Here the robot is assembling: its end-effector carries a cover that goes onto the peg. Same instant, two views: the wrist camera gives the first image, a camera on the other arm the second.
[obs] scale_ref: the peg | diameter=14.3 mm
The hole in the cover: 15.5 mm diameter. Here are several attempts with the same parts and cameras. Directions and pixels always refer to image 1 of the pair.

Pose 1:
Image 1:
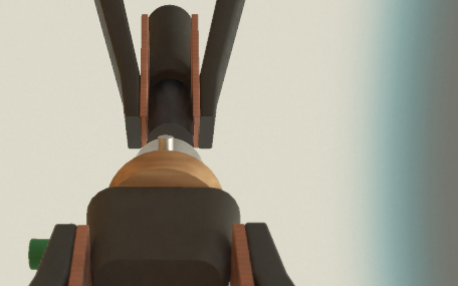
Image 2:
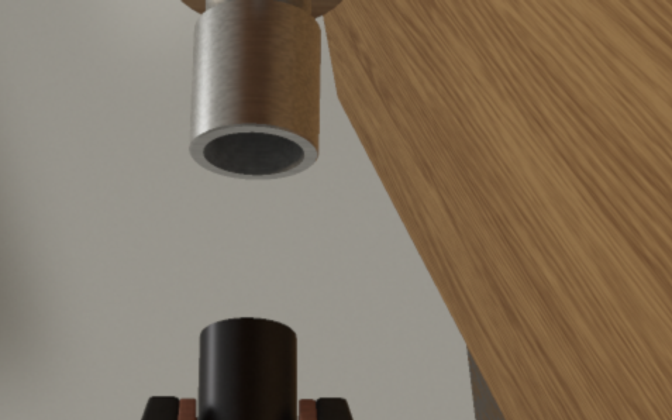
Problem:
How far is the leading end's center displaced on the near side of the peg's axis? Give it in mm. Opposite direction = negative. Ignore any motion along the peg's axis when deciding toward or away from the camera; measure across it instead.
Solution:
4

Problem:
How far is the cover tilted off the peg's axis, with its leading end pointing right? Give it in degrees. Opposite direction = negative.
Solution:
1.3

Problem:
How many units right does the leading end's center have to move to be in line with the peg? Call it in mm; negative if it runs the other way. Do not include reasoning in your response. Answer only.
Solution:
1
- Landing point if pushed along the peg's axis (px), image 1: (168, 132)

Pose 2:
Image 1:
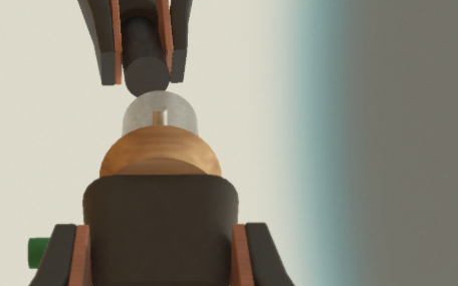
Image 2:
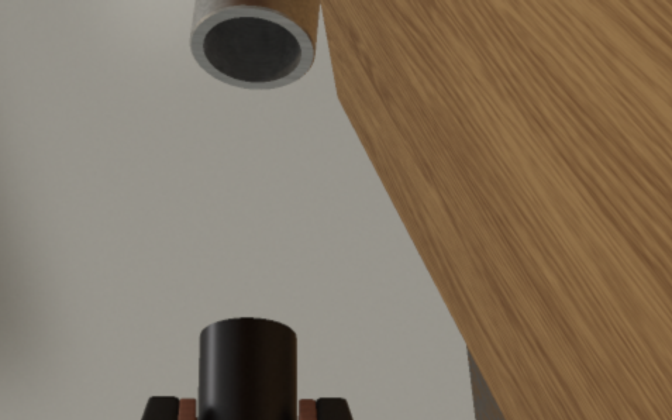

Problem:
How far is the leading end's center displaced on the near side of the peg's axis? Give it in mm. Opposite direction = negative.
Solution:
5

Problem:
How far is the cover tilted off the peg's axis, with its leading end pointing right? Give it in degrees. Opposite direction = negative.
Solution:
5.3
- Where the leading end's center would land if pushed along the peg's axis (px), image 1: (146, 62)

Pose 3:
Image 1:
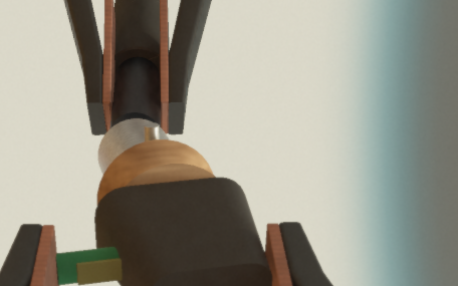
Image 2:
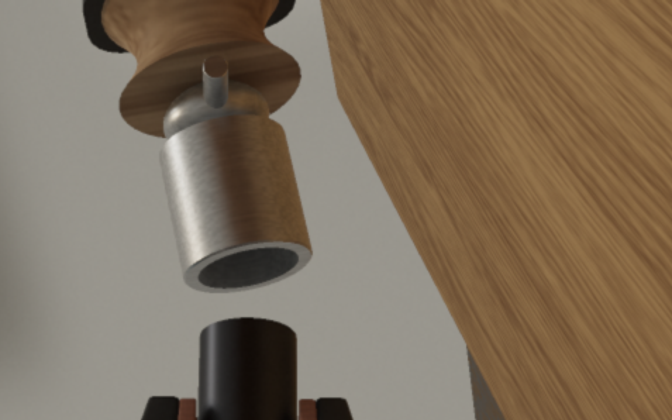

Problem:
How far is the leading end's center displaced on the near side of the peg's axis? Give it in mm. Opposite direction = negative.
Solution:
0

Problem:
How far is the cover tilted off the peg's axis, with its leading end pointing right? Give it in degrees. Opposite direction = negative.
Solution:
-11.6

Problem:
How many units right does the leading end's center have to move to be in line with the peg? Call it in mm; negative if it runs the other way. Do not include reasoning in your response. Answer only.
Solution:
0
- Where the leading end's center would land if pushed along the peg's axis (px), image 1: (135, 134)
